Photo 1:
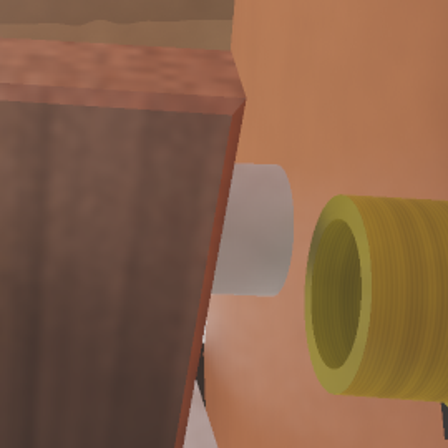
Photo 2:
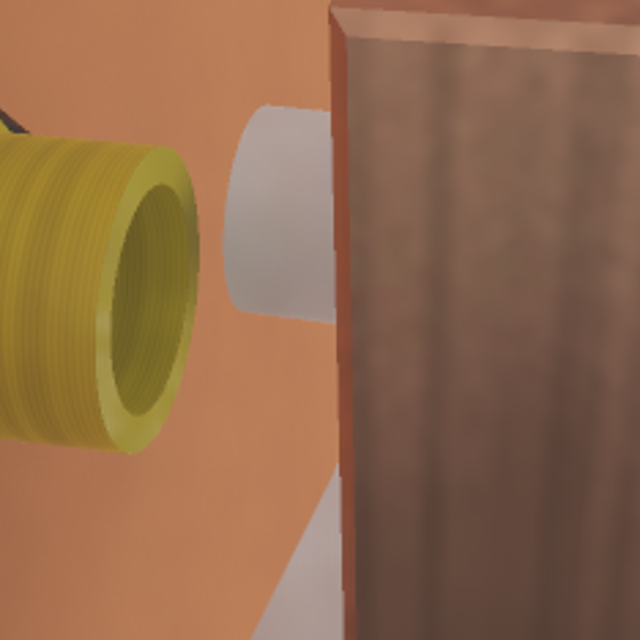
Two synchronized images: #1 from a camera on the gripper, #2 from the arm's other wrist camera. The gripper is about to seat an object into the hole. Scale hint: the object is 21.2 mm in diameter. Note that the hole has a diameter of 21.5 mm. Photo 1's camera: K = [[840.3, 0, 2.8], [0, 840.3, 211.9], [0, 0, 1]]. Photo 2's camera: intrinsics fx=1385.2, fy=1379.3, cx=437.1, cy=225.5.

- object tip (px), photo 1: x=272, y=230
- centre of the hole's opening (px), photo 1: x=334, y=293
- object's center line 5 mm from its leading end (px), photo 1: x=241, y=229
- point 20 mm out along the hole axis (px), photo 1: x=192, y=284
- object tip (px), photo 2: x=257, y=208
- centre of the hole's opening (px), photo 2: x=152, y=299
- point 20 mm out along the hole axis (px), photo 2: x=366, y=321
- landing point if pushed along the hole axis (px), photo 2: x=206, y=204
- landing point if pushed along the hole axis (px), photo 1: x=306, y=232

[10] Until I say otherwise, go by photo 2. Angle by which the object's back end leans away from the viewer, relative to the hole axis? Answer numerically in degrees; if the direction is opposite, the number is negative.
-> -2

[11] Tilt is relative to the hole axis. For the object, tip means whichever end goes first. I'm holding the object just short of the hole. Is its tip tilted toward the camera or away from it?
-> Away from the camera.

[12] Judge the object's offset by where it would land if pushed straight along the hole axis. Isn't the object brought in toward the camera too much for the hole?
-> No

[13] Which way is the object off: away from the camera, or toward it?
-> away

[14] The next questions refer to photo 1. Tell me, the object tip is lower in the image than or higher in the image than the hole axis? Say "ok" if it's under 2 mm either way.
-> higher

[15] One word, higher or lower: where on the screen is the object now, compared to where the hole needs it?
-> higher
